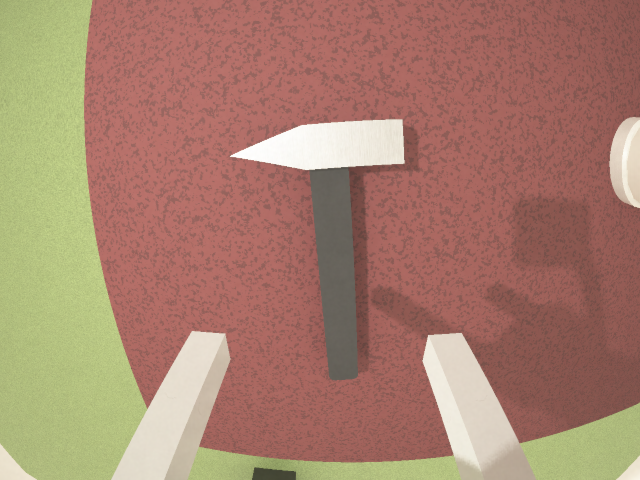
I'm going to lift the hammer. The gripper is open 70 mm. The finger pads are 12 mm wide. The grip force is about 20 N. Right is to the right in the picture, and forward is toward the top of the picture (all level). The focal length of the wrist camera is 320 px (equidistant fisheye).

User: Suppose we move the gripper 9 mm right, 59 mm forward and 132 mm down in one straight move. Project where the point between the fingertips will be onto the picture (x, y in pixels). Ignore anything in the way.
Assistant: (341, 146)

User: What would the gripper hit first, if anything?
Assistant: The hammer
